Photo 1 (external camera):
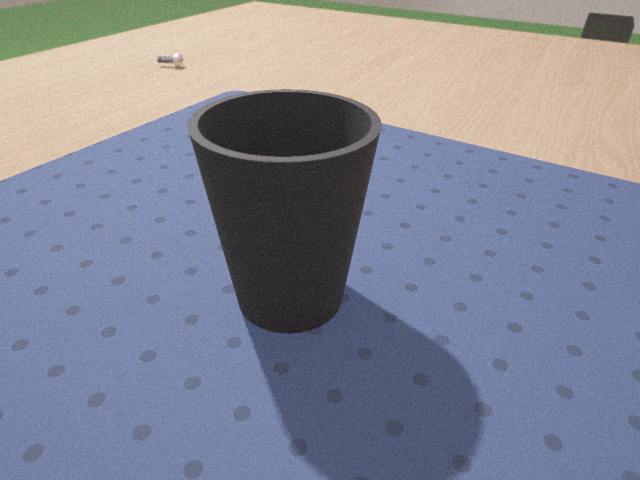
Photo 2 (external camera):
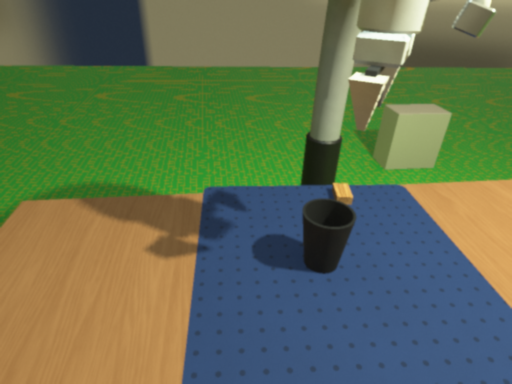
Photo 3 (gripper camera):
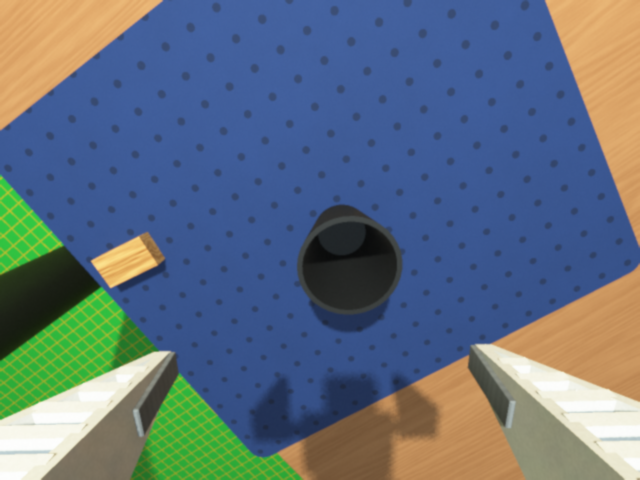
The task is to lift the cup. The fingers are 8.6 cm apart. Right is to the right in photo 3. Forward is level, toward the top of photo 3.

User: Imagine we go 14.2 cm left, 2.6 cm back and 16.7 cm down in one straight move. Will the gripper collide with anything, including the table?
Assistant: No
